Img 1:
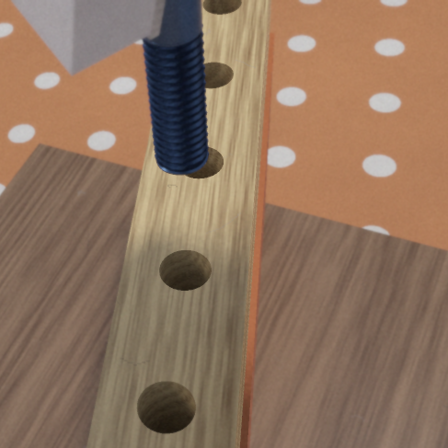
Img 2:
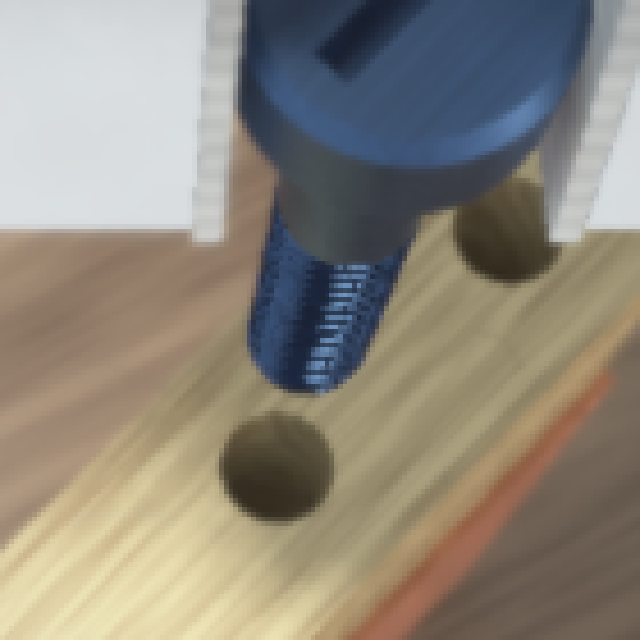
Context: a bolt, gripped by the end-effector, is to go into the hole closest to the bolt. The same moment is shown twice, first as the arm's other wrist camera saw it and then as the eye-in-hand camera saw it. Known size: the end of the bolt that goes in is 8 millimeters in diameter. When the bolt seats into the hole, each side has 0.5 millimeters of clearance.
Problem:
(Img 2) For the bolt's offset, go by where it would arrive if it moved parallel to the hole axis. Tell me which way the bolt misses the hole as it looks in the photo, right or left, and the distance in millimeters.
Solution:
Left, 0.6 millimeters
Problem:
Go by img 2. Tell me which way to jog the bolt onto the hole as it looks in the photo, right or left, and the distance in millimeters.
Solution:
Right, 0.6 millimeters
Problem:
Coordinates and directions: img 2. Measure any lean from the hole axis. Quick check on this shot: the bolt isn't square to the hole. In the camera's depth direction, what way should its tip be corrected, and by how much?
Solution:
Toward the camera, 2°
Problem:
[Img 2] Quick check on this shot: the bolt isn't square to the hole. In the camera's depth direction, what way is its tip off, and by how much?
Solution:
Away from the camera, 2°
